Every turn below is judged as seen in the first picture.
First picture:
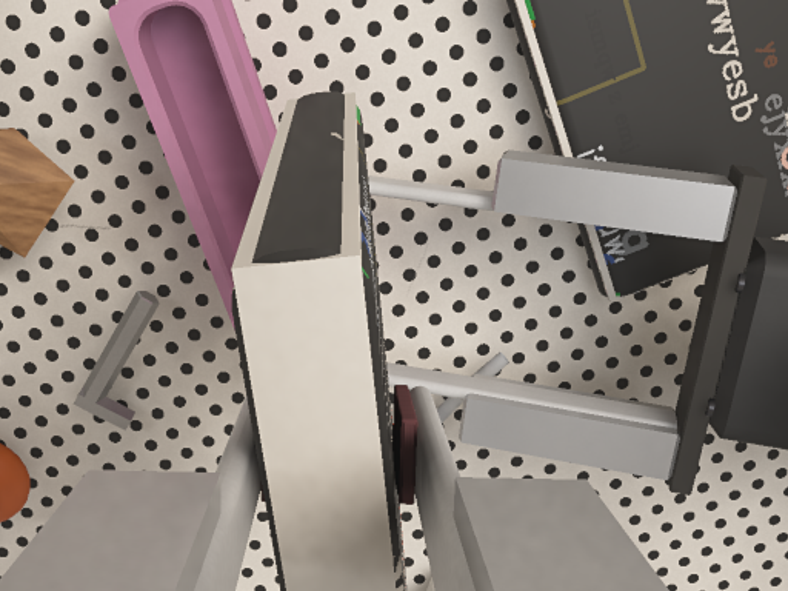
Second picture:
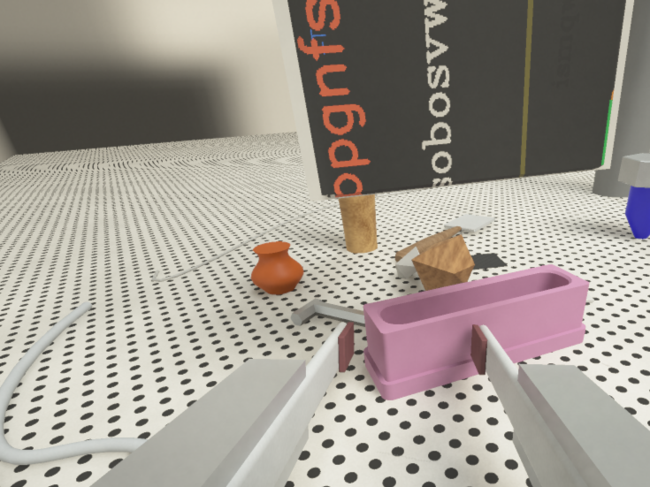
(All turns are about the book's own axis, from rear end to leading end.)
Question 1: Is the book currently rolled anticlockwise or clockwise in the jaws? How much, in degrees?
Anticlockwise, 7.4 deg
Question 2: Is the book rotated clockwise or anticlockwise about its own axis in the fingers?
Anticlockwise
